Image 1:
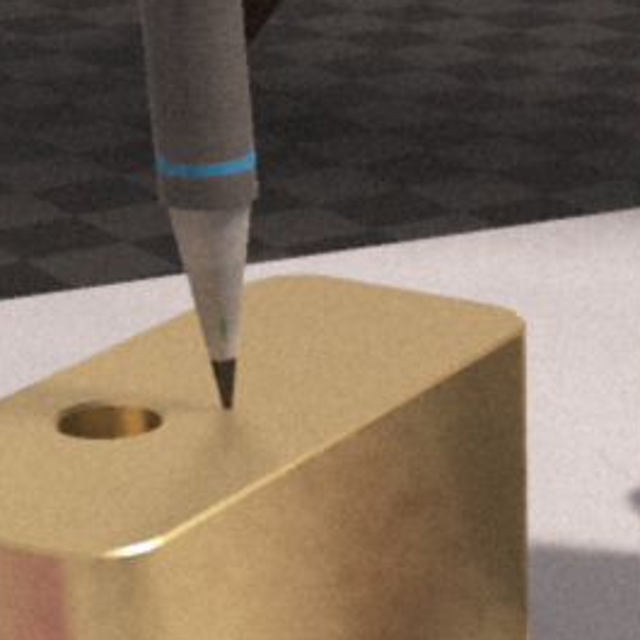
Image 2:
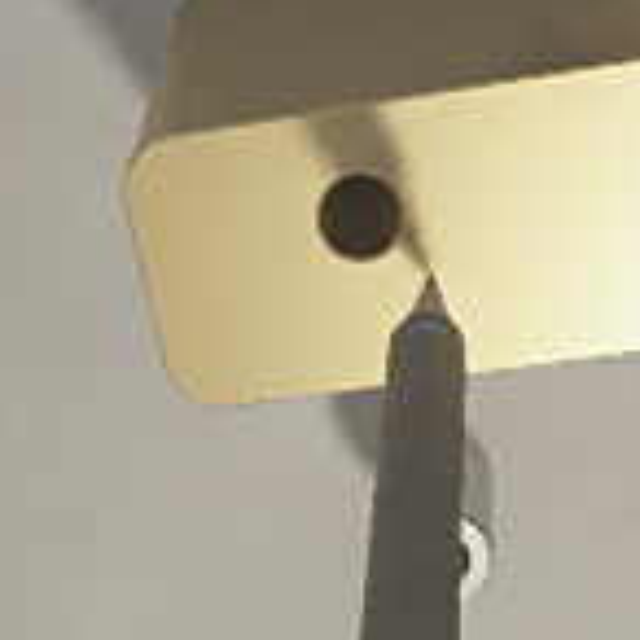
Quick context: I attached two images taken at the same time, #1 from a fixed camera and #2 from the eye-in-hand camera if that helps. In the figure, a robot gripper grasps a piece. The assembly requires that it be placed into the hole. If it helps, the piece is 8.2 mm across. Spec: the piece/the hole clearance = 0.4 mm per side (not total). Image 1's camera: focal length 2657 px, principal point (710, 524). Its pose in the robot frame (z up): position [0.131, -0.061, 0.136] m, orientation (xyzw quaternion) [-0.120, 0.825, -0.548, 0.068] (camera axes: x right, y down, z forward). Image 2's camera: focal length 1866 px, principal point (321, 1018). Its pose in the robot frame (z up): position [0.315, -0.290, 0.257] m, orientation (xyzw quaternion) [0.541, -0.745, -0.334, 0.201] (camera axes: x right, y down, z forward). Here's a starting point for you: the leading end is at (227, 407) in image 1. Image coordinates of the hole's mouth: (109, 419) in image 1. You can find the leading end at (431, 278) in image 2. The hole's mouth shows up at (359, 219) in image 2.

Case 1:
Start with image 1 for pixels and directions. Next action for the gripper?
Move the piece 10 mm to the left and 1 mm toward the viewer. Then guide it straight in.
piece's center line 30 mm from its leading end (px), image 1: (196, 67)
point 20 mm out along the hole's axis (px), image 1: (92, 195)
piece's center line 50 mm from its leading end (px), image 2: (418, 494)
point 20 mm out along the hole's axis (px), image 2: (350, 301)
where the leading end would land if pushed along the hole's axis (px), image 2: (431, 277)
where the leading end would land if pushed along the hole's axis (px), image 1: (227, 409)
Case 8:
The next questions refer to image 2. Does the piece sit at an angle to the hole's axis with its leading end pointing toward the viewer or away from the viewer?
away
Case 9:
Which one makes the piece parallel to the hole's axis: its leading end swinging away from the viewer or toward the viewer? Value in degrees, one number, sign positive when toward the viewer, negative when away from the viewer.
+2.5
